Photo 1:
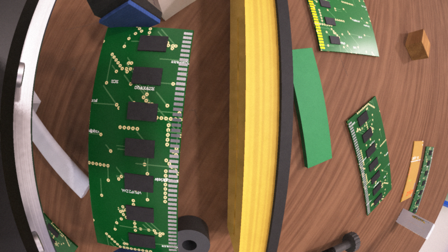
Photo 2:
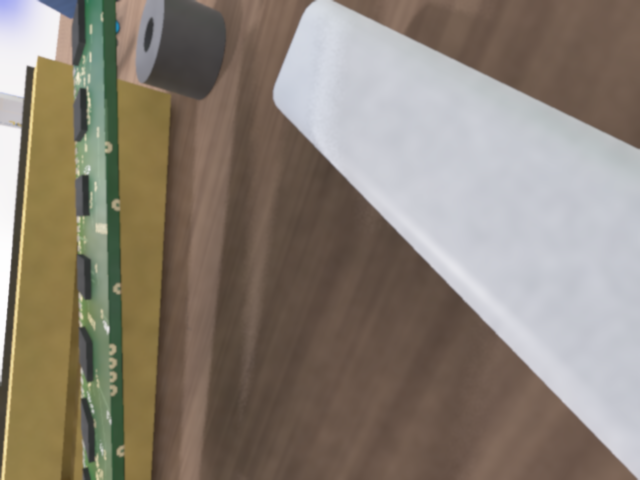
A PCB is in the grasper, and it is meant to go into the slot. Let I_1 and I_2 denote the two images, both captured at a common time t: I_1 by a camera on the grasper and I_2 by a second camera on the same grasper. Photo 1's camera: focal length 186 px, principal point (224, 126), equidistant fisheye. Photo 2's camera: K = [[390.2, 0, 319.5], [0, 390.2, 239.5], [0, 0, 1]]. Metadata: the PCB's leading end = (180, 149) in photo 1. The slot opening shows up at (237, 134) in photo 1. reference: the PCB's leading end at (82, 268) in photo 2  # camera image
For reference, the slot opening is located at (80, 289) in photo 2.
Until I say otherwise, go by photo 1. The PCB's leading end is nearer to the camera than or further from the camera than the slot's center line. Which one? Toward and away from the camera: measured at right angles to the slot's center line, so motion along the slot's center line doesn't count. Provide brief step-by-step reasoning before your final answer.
Leading end at (180, 149), slot at (237, 134)
Gap along the axis ≈ 22.9 mm
Pushed straight in, it lands at (238, 149)
Its miss has a component of 1.0 px nearer to the camera
Scale that way ≈ 0.52 px/mm
Offset = 1.0 / 0.52 = 1.9 mm
Answer: Nearer
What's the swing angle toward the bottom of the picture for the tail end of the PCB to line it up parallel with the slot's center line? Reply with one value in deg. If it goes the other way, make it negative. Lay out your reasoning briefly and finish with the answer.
Leading end at (180, 149)
30 mm back along its center line: (108, 142)
If it were straight, that would be at (110, 148)
The difference has a component of 6.1 px toward the top of the picture
At about 2.46 px/mm, that's 6.1 / 2.46 = 2.5 mm
Its tail end leans asin(2.5 / 30) = 5° that way, so its leading end points toward the bottom of the picture
Answer: +5
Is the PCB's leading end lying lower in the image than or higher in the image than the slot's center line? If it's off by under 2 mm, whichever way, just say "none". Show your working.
Leading end at (180, 149), slot at (237, 134)
Gap along the axis ≈ 22.9 mm
Pushed straight in, it lands at (238, 149)
Its miss has a component of 15.4 px toward the bottom of the picture
Scale that way ≈ 2.49 px/mm
Offset = 15.4 / 2.49 = 6.2 mm
Answer: Lower
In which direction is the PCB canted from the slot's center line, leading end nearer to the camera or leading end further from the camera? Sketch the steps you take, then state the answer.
If it were straight, the PCB would be seen about 96° from end-on
It's seen about 92° from end-on
Its tail end leans 96 - 92 = 4° nearer to the camera, so its leading end points further from the camera
Answer: Further
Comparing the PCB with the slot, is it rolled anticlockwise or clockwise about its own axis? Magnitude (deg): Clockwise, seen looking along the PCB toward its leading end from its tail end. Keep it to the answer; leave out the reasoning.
5 degrees anticlockwise
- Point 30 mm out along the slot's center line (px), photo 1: (163, 134)
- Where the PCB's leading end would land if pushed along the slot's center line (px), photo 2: (68, 267)
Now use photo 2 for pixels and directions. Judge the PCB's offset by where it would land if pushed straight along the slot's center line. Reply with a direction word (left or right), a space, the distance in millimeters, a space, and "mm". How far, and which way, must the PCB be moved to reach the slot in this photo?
right 2.9 mm
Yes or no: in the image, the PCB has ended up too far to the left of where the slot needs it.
Yes
